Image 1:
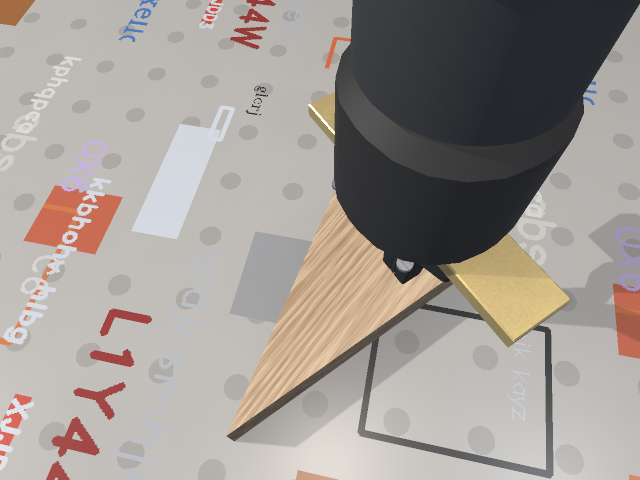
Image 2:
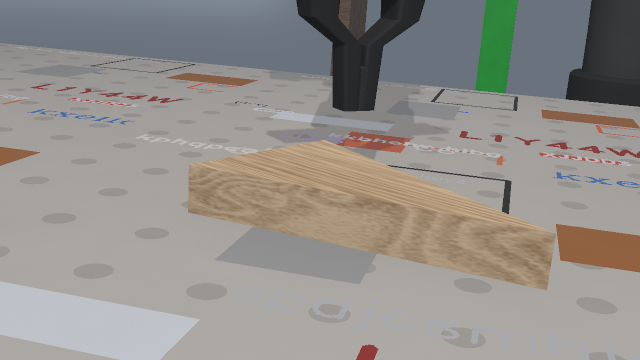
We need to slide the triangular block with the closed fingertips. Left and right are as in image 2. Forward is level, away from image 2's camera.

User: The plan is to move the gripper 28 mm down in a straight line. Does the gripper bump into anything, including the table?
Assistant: Yes
